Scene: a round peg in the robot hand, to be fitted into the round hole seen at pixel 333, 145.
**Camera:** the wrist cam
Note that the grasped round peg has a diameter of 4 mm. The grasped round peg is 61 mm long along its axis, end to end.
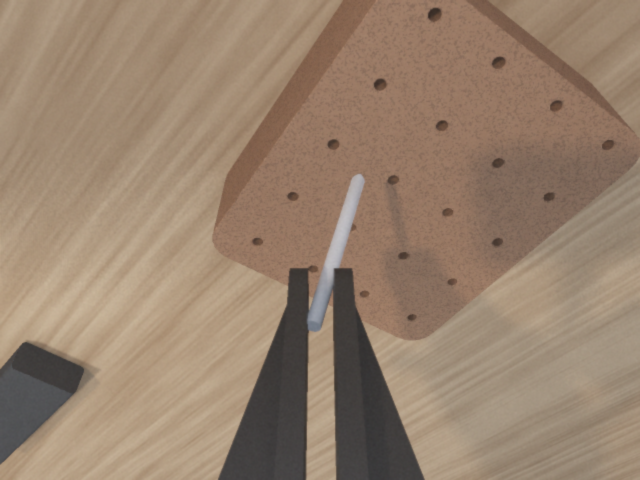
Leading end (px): (359, 176)
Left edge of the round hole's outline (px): (327, 145)
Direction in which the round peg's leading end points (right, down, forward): [0.23, -0.66, 0.71]
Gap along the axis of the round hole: 30 mm
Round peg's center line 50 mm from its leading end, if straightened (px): (370, 289)
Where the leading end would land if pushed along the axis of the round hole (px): (354, 129)
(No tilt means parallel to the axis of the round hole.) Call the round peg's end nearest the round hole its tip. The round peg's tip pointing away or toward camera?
toward
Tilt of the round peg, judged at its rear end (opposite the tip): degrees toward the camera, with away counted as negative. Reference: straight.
-1.9°
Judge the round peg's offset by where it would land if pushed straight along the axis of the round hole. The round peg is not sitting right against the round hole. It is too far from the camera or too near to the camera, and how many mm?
Too near to the camera, by 6 mm.
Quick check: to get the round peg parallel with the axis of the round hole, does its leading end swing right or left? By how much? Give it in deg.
Left, 13.6 degrees
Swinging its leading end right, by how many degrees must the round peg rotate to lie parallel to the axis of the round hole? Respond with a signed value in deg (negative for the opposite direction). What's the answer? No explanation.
-13.6
